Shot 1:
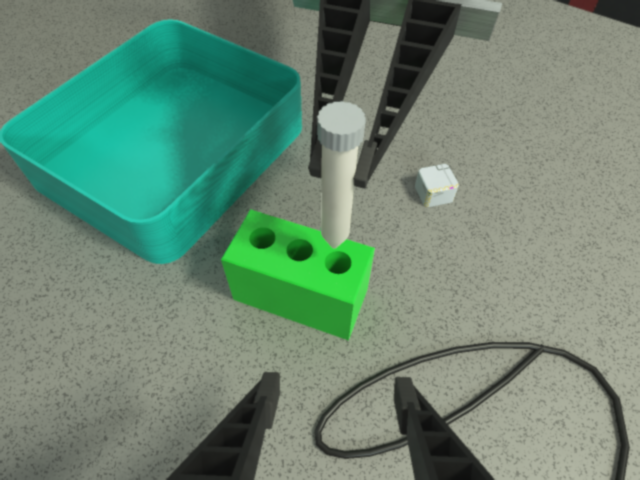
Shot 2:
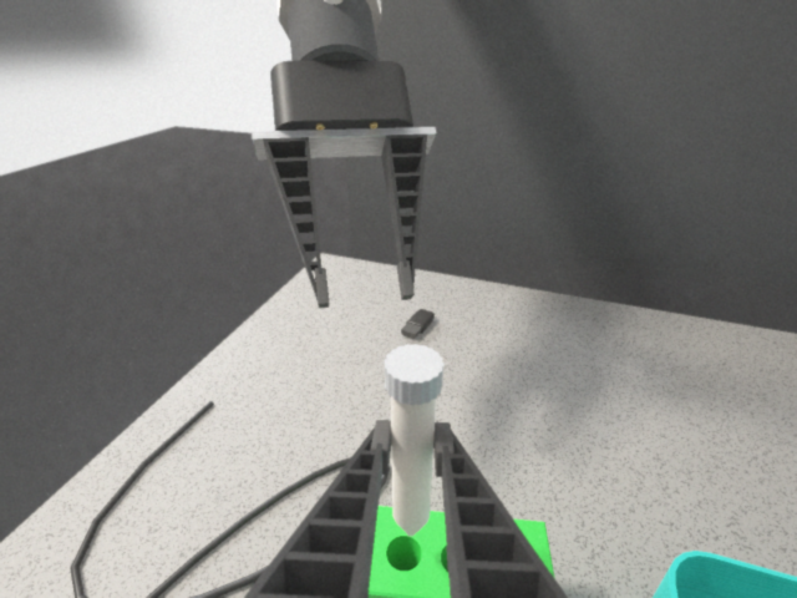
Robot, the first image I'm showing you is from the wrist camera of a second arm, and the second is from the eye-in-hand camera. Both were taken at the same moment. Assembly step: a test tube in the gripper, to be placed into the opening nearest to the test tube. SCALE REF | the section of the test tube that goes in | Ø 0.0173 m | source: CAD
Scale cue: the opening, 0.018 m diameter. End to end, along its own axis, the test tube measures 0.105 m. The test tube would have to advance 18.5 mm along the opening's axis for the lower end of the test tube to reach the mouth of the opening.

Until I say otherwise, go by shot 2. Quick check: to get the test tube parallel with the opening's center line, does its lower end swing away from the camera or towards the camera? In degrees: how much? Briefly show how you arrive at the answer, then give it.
Lower end at [411, 532]
50 mm back along its center line: [412, 462]
If it were straight, that would be at [412, 463]
The difference has a component of 0.9 px away from the camera
At about 1.98 px/mm, that's 0.9 / 1.98 = 0.5 mm
Its upper end leans asin(0.5 / 50) = 1° that way, so its lower end points towards the camera
Final answer: Away, 1°
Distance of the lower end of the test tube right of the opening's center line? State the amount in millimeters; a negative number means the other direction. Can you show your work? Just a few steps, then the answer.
Lower end at [411, 532], opening at [403, 552]
Gap along the axis ≈ 18.5 mm
Pushed straight in, it lands at [410, 553]
Its miss has a component of 6.5 px right
Scale that way ≈ 1.99 px/mm
Offset = 6.5 / 1.99 = 3.3 mm
Final answer: +3.3
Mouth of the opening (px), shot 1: [338, 262]
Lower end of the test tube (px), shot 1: [334, 245]
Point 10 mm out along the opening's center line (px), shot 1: [338, 254]
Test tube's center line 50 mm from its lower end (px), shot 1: [337, 195]
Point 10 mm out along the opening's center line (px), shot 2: [404, 541]
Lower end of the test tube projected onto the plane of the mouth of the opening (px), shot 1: [333, 261]
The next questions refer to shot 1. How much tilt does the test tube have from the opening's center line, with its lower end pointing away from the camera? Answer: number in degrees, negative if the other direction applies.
+1
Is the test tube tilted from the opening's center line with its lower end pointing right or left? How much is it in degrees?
0°
